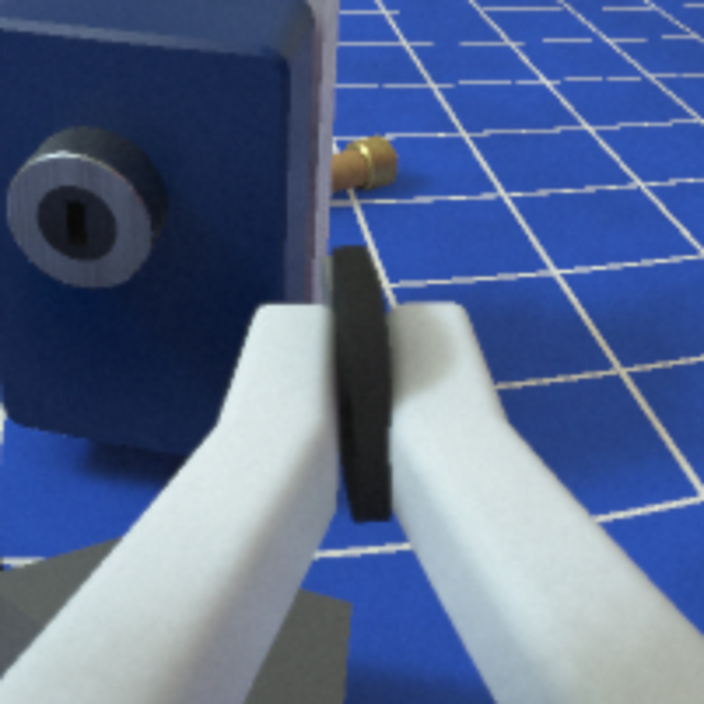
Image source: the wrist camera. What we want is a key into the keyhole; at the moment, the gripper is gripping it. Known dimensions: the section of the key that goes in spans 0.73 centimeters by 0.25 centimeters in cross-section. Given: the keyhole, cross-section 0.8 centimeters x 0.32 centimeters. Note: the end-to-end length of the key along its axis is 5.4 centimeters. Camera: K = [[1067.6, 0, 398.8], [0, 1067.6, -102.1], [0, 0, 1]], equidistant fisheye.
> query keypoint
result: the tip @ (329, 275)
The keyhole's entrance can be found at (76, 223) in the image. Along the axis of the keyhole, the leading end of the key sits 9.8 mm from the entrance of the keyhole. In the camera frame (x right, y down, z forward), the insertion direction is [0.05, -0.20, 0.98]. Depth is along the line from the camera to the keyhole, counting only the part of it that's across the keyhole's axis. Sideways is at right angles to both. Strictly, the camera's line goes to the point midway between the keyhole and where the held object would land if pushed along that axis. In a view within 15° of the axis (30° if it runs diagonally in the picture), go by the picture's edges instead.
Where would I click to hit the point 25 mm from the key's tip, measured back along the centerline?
(345, 333)
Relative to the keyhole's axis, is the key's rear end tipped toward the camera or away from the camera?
toward
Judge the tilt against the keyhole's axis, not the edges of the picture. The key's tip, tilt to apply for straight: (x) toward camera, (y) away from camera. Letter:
x
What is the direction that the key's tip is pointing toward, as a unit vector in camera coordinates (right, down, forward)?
[-0.14, 0.07, 0.99]
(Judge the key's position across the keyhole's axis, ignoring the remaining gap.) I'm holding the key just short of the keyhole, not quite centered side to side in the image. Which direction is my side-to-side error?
Rightward.
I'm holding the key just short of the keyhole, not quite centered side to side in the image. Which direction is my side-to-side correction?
Leftward.
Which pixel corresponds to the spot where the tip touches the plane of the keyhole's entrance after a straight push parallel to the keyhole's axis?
(336, 241)
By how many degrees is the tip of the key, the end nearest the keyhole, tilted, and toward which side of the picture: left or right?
3° to the left
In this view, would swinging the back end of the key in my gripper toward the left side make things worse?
No
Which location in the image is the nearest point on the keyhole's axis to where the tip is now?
(55, 254)
